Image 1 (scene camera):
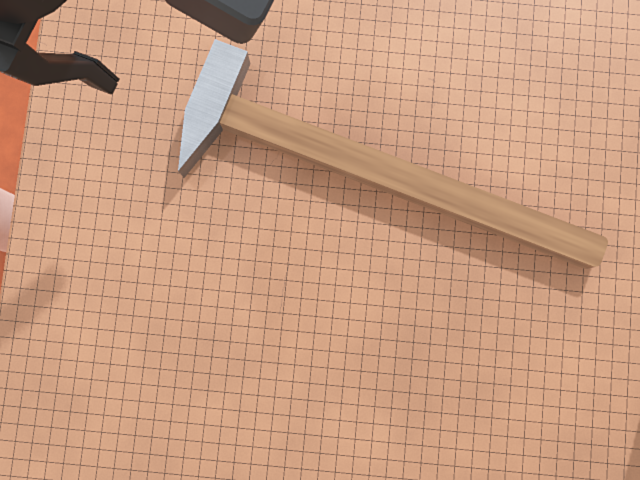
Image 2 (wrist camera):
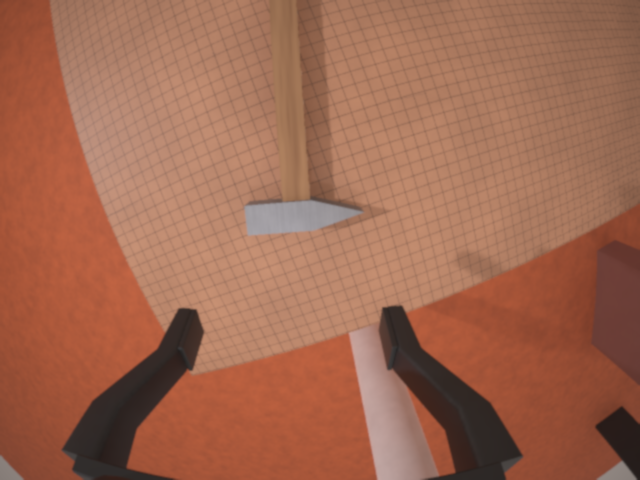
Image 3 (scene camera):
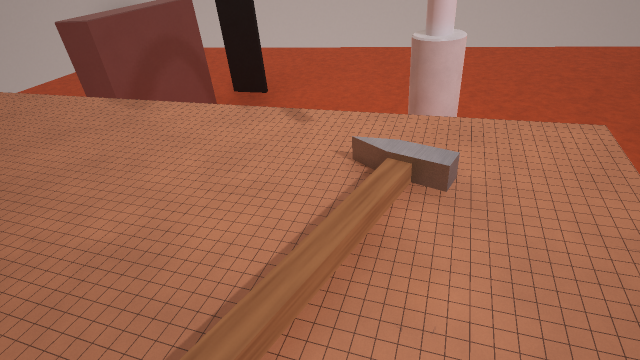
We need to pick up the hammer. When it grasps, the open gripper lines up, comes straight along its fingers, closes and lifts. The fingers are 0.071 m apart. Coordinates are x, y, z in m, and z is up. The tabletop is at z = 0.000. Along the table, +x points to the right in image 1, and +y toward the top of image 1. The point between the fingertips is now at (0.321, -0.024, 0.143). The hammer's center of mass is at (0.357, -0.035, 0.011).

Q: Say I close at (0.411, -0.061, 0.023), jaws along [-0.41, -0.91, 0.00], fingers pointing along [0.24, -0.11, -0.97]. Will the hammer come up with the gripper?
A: No
